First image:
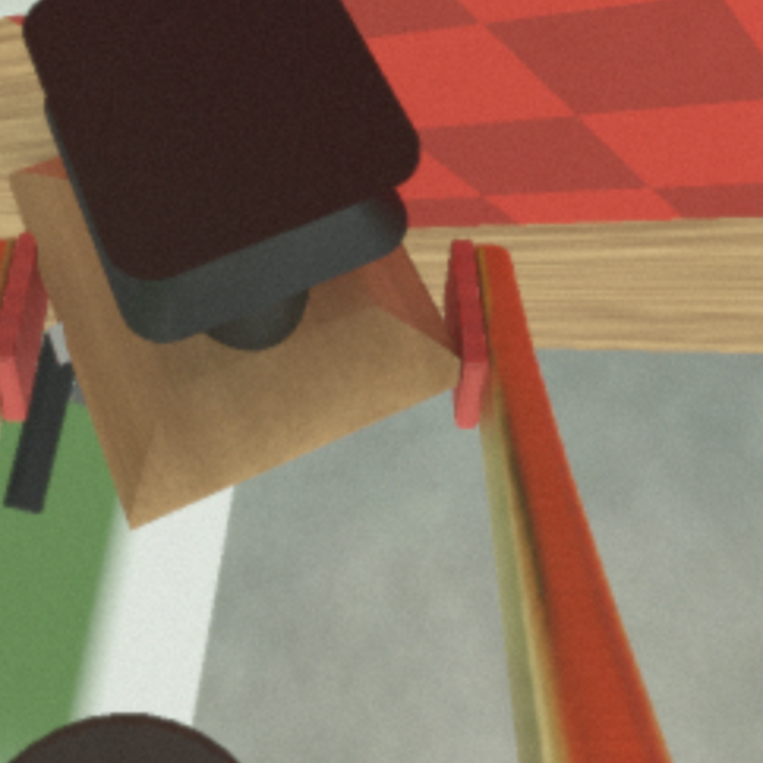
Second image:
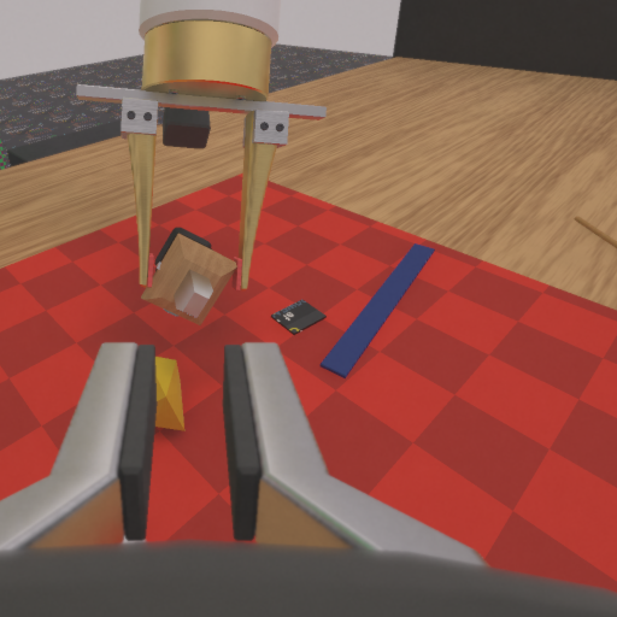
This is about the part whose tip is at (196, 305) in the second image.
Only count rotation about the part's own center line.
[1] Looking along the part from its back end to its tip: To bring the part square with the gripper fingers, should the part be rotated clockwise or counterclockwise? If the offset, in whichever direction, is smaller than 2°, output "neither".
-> clockwise
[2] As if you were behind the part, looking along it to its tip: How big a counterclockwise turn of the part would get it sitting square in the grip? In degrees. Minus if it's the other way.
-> -25
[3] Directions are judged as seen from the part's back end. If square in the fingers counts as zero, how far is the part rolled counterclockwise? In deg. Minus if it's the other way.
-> 25
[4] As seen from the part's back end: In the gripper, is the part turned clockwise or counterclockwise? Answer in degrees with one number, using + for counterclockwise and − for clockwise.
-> 25
